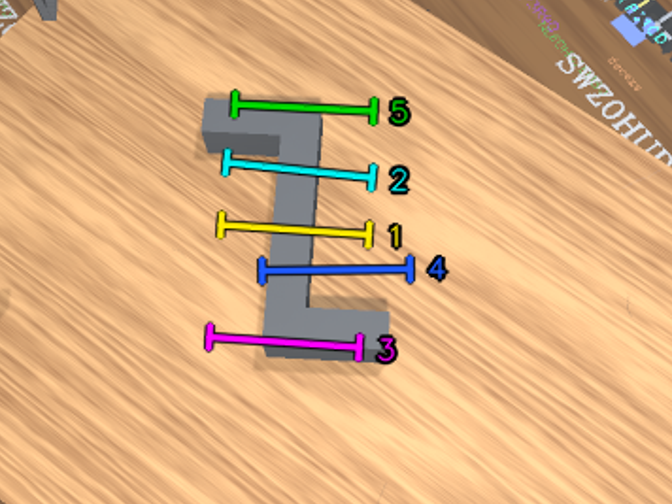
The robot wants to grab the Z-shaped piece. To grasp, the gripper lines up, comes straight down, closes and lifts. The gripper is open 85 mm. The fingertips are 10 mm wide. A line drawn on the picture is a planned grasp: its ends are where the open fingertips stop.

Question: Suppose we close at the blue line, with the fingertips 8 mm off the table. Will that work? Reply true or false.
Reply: true
